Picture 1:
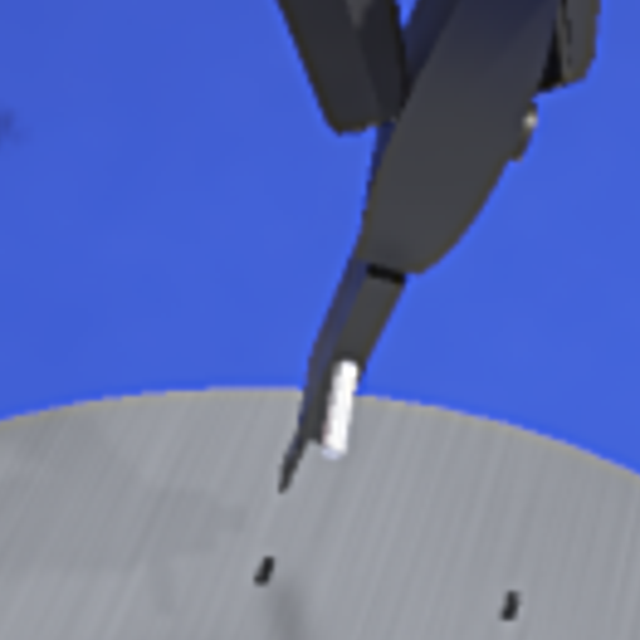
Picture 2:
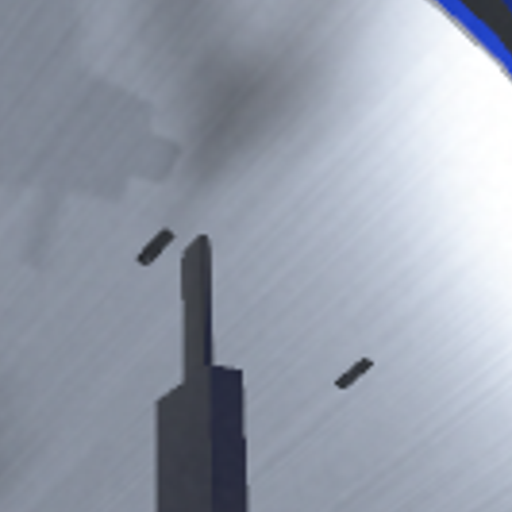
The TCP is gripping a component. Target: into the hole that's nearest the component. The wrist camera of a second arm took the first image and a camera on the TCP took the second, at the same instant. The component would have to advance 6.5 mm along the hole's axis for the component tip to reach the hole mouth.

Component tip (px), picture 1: [282, 479]
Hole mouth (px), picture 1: [265, 570]
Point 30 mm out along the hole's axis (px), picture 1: [270, 308]
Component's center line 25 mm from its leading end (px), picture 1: [349, 329]
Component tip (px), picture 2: [195, 242]
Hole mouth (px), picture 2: [155, 247]
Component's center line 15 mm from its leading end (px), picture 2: [198, 394]
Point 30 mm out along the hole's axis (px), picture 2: [130, 466]
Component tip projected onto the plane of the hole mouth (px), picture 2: [199, 200]
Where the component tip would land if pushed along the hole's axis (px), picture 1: [281, 531]

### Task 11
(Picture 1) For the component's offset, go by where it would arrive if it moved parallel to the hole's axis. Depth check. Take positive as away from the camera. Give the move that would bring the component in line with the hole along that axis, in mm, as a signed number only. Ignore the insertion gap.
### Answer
-7.0

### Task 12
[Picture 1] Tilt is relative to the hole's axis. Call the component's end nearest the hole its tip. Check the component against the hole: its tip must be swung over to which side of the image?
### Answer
Right

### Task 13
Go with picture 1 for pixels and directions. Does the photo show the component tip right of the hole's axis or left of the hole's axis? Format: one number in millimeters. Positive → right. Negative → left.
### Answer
1.6

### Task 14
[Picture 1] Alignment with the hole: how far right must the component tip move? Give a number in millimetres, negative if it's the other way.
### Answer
-1.6

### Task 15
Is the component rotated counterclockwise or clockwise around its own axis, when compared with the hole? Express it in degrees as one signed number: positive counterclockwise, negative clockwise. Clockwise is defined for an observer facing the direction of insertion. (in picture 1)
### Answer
8

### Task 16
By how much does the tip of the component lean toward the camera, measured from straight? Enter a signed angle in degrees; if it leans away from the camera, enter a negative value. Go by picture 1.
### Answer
-22°

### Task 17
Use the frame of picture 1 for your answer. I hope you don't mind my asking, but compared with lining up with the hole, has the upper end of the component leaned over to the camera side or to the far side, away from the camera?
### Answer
Camera side

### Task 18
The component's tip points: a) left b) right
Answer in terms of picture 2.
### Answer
a

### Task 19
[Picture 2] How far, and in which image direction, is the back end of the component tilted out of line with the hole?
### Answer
6° to the right
